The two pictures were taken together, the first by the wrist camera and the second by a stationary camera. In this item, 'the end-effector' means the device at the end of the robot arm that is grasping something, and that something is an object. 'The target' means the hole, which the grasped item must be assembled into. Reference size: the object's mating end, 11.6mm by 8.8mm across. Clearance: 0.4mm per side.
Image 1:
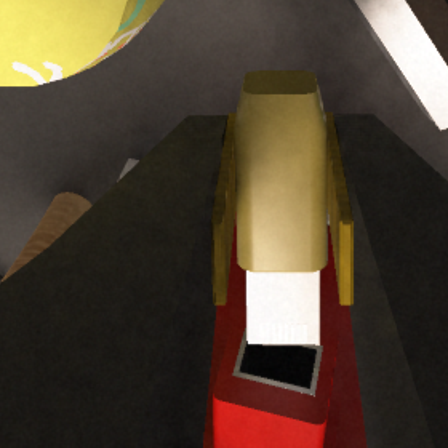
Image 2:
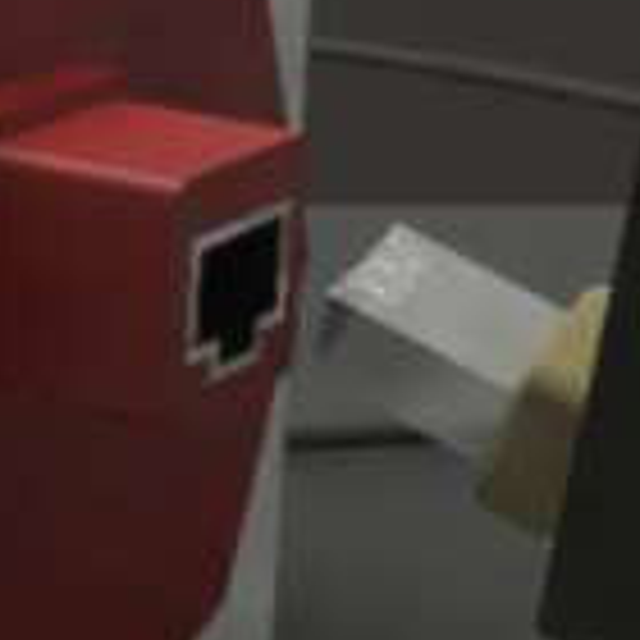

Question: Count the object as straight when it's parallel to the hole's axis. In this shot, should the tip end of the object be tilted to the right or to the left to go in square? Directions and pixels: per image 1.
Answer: It should be tilted to the left.

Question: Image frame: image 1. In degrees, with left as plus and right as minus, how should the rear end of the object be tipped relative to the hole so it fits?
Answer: -4°

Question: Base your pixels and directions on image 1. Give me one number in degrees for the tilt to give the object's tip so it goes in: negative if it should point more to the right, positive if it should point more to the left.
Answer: +4°

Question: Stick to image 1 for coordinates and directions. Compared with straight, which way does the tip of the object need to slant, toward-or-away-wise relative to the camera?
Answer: Away from the camera

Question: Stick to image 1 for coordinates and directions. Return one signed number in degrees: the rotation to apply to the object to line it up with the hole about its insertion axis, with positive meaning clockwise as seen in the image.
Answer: 11

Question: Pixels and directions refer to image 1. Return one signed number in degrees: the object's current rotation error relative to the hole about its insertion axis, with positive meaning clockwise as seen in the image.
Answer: -11

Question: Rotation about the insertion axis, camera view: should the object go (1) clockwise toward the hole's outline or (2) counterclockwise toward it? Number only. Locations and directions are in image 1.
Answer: 1

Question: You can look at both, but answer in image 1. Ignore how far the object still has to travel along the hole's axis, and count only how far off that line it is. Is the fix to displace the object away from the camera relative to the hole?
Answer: Yes
